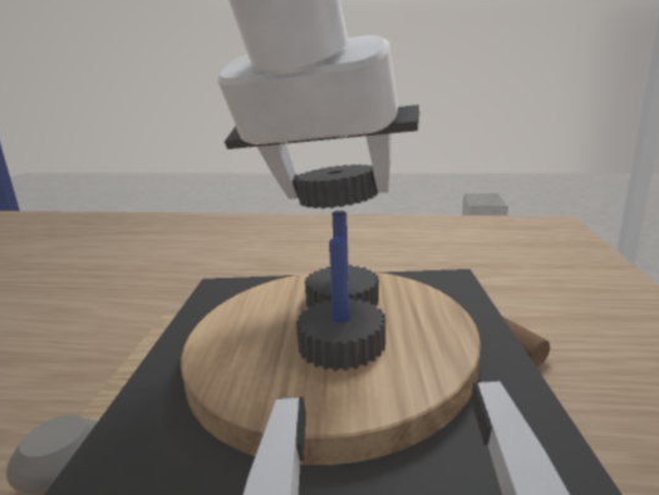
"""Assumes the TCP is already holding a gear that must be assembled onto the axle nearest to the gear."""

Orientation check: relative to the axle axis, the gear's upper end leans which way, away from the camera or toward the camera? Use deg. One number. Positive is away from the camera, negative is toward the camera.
+1
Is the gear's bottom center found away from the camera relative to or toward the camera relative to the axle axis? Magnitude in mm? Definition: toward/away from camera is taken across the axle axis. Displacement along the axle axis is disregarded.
Hard to tell from this view: probably between 3 mm toward and 10 mm away. I'd look again from closer, or from another side.
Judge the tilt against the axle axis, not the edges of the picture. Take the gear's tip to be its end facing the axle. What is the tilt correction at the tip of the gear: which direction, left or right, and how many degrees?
Left, 6°
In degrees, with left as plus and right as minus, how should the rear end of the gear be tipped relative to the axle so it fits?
-6°
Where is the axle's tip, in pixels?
[339, 211]
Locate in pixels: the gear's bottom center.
[338, 197]
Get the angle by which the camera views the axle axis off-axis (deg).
74
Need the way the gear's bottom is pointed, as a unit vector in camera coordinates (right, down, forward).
[0.11, 0.94, 0.31]
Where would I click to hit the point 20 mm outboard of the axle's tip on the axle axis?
[337, 181]
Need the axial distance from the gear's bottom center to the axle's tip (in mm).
9
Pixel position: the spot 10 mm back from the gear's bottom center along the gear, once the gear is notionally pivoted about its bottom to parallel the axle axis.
[338, 182]
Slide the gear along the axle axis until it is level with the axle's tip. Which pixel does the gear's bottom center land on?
[339, 211]
